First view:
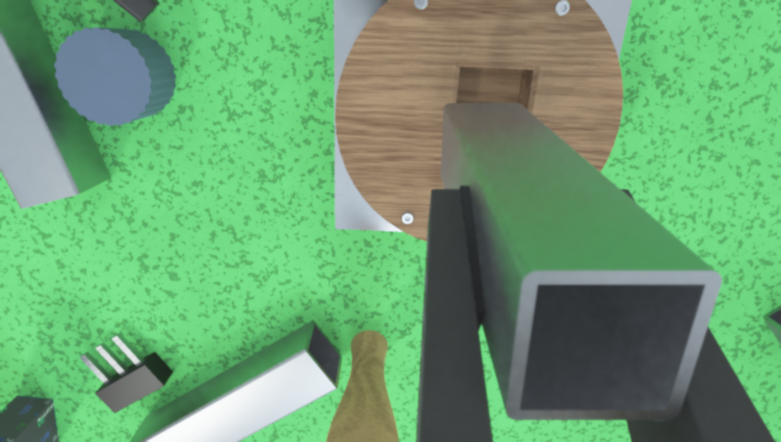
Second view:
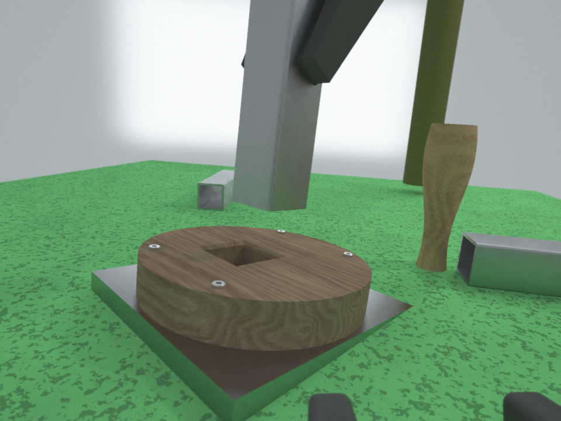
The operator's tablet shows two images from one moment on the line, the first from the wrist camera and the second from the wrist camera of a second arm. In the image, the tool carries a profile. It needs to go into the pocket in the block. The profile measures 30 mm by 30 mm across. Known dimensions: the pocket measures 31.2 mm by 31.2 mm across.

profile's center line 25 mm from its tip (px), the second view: (274, 158)
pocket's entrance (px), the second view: (241, 251)
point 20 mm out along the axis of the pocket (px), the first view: (502, 116)
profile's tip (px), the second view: (269, 204)

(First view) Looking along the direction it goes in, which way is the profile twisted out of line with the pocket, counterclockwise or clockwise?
It's twisted 2° counterclockwise out of line.

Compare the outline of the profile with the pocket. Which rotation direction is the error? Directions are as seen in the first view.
Counterclockwise
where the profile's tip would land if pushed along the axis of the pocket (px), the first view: (470, 124)
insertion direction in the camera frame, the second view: [-0.11, 0.98, 0.17]
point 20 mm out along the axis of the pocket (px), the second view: (245, 216)
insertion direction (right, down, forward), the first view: [0.00, -0.42, 0.91]
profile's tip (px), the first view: (480, 142)
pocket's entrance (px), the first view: (492, 106)
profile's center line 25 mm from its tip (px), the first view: (492, 162)

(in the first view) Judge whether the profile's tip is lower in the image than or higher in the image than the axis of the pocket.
lower
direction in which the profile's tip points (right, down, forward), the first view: [0.00, -0.42, 0.91]
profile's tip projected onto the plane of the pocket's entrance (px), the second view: (263, 254)

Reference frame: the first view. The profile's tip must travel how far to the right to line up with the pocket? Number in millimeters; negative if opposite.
9.3
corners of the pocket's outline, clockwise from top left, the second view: (202, 247), (245, 241), (281, 256), (237, 264)
